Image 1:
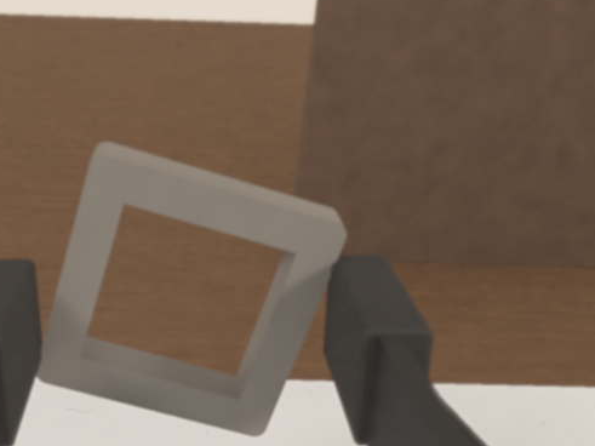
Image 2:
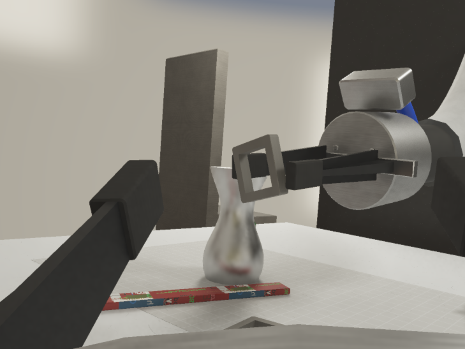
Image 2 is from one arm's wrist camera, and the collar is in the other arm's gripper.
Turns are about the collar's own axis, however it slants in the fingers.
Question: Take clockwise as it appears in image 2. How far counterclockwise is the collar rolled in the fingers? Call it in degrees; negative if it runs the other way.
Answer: 17
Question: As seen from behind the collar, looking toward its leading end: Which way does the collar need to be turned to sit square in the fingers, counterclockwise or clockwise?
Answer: counterclockwise
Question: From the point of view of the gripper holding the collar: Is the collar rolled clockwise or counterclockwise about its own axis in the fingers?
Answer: clockwise
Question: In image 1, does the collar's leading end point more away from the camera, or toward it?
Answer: away
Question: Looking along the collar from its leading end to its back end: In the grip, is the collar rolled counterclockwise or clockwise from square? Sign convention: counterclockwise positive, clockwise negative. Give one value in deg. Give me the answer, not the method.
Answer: 17
